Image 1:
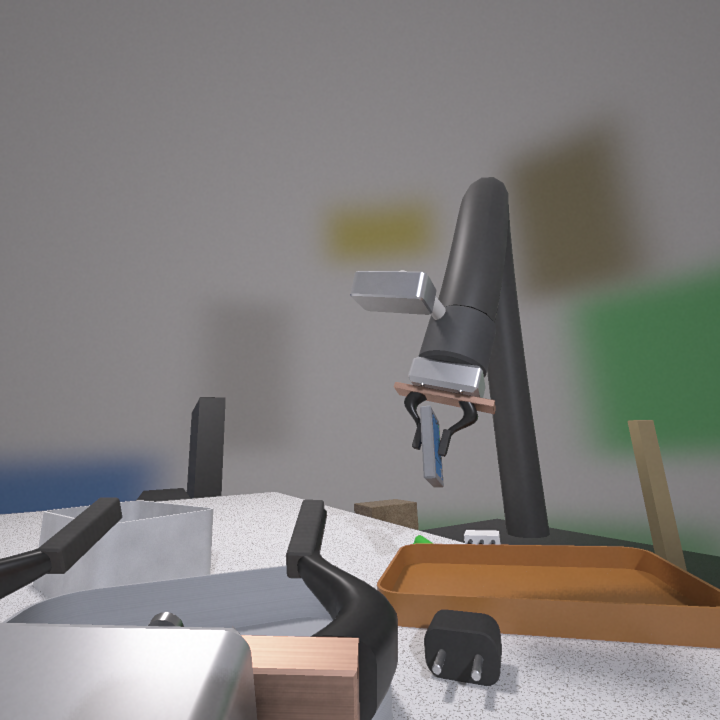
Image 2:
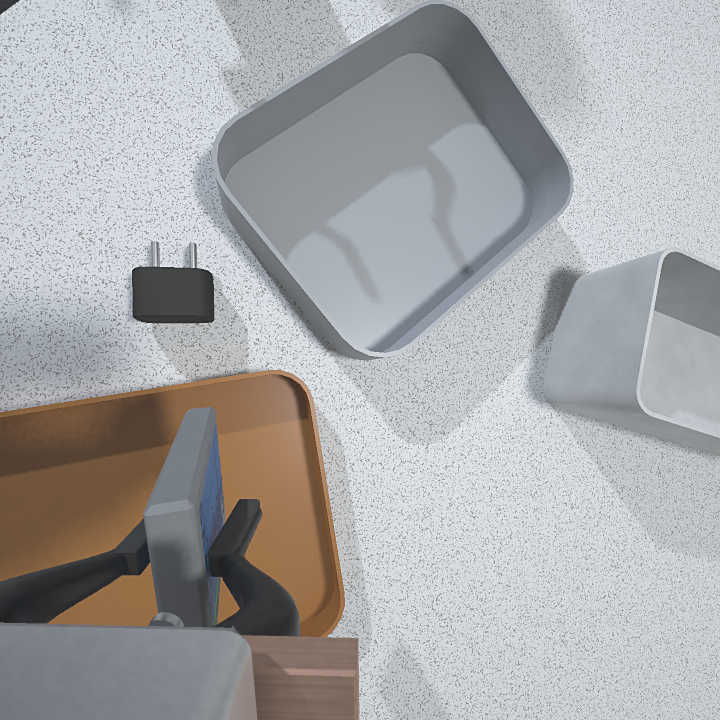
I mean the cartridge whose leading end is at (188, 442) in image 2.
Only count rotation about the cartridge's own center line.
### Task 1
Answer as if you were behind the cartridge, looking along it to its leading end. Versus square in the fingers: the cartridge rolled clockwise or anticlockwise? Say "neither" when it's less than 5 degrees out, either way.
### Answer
clockwise
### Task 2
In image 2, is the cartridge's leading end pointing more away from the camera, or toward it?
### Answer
toward
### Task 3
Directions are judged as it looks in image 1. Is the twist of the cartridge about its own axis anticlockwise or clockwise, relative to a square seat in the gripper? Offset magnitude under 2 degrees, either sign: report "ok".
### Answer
anticlockwise
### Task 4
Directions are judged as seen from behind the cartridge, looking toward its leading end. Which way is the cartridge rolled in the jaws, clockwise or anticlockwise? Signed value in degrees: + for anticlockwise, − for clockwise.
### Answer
-18
